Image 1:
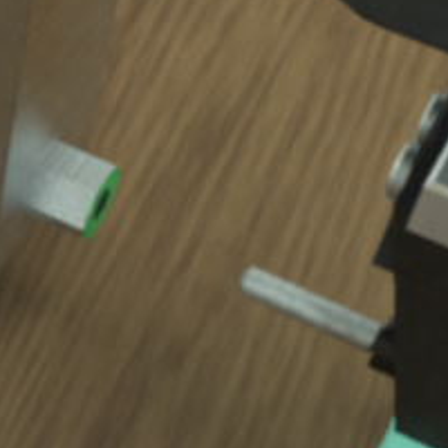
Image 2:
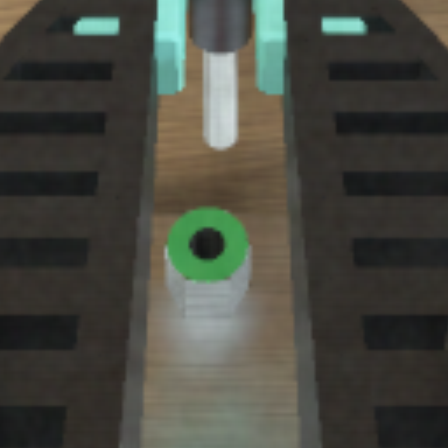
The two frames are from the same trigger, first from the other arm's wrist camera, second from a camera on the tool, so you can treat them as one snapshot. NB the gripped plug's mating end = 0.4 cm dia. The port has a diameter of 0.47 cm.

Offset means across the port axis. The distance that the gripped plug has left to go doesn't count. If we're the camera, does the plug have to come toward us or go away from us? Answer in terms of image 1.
away from us
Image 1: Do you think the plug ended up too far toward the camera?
Yes
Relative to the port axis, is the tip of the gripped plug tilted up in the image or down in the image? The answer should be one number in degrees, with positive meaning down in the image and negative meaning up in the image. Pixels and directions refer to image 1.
0
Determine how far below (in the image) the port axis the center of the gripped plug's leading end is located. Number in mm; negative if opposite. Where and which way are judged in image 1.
1.2
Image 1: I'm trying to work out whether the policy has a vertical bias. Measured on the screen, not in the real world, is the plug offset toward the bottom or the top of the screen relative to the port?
Bottom
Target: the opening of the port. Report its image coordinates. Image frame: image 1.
[101, 204]
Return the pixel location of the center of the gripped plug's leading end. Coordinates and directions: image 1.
[243, 278]
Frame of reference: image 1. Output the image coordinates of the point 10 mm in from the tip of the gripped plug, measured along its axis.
[317, 312]
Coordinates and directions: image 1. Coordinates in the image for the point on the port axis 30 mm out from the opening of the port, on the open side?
[317, 301]
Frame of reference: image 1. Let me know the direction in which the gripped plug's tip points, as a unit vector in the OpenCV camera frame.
[-0.84, -0.42, 0.36]
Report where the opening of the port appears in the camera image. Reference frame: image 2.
[207, 244]
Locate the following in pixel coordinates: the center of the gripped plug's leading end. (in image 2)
[220, 137]
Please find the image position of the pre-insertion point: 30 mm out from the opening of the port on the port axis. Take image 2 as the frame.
[205, 83]
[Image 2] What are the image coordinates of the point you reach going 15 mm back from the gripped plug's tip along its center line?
[220, 48]
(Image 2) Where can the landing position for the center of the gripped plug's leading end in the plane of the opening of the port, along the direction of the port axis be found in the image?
[220, 244]
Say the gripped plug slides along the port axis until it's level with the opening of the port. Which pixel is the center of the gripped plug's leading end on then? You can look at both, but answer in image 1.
[95, 211]
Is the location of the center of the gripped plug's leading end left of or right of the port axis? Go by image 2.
right
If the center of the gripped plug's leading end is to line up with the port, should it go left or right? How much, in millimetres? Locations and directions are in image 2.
1.7 mm left
